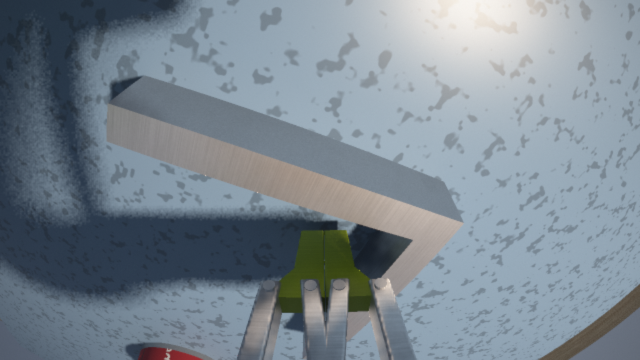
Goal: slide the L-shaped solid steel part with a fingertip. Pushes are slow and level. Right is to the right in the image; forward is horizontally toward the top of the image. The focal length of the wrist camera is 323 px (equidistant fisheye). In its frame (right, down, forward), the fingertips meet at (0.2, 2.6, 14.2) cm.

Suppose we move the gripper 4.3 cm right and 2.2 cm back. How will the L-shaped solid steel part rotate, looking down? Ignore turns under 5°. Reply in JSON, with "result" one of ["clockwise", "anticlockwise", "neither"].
{"result": "neither"}

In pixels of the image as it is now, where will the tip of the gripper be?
(409, 267)

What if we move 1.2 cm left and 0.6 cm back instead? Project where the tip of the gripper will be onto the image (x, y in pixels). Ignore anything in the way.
(297, 248)
